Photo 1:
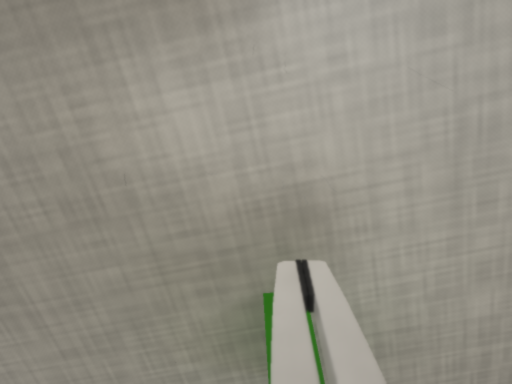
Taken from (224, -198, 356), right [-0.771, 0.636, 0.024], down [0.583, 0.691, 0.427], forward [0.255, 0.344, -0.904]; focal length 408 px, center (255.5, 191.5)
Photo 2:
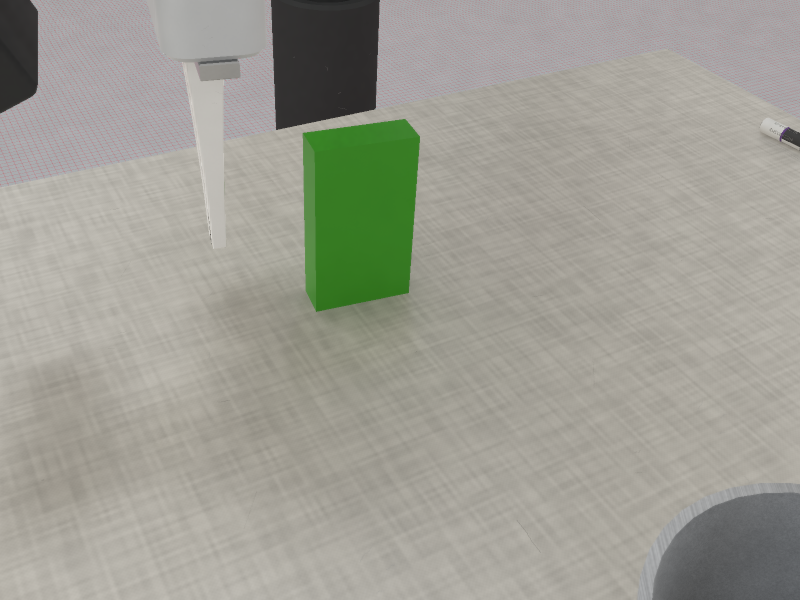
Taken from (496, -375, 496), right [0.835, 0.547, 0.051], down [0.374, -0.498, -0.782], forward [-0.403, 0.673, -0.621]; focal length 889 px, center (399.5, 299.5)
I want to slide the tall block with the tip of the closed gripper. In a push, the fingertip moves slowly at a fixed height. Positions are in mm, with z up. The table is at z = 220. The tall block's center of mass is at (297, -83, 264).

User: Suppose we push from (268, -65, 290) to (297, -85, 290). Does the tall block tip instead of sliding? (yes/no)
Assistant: yes
